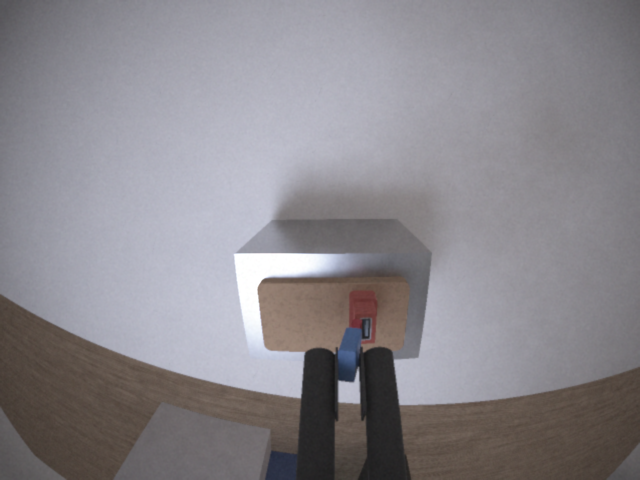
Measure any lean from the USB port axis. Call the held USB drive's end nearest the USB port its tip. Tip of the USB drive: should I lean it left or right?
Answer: Left.

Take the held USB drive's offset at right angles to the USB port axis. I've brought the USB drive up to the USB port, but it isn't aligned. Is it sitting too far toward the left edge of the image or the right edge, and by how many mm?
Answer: The left edge, 4.0 mm

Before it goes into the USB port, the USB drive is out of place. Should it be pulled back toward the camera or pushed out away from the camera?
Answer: Pushed out

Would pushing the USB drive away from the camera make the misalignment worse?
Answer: No

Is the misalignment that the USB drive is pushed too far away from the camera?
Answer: No
